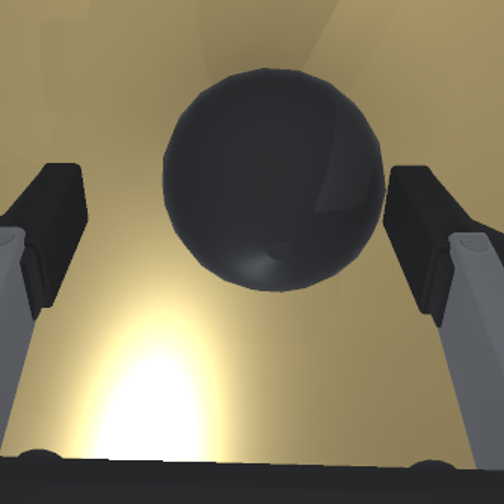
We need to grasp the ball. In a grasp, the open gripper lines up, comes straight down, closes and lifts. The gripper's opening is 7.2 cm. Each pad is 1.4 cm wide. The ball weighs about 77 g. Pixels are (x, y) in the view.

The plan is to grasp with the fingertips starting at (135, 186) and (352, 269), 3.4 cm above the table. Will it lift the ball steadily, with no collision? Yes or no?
Yes
